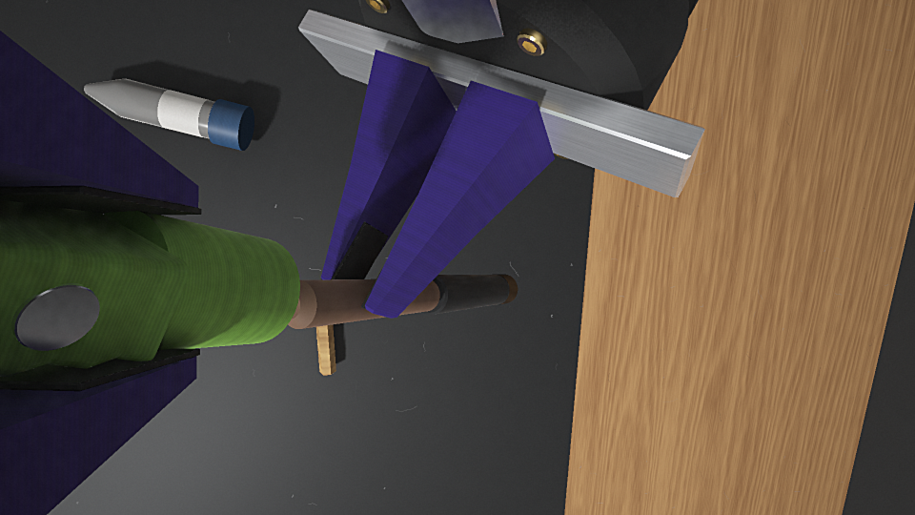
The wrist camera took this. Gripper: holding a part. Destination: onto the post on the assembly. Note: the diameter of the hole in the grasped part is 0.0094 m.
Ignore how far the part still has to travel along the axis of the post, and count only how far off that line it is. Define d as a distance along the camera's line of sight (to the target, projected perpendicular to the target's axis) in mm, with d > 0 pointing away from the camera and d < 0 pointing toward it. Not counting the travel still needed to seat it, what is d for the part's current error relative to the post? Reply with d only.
-5.8
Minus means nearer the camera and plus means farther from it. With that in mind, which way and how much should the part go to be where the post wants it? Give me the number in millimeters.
+5.8 mm
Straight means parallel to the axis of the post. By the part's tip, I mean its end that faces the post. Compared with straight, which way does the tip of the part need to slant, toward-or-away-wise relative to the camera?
Toward the camera
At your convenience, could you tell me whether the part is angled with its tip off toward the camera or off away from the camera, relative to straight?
Away
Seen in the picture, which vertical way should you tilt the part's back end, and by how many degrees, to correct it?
Down, 4.2°
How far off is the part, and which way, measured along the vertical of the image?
2.6 mm toward the top
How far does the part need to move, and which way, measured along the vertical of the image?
2.6 mm toward the bottom
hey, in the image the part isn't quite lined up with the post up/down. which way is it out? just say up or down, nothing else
up
